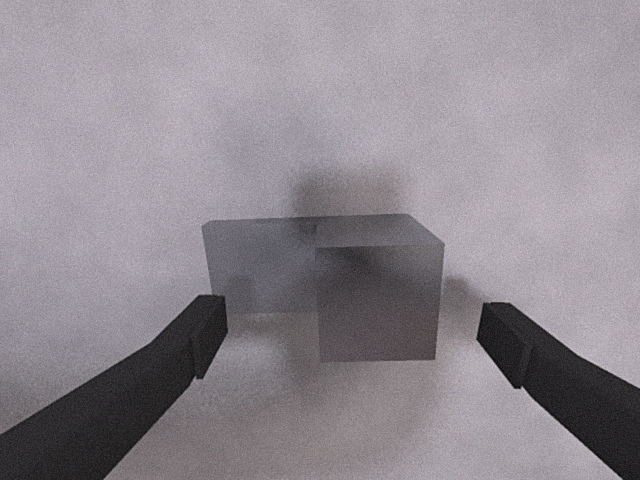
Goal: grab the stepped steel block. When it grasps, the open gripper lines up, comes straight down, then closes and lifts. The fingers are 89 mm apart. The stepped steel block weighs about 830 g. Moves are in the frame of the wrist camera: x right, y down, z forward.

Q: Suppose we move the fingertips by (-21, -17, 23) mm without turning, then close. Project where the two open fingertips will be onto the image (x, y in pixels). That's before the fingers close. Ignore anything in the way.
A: (194, 261) and (401, 266)

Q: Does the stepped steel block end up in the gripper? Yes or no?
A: No
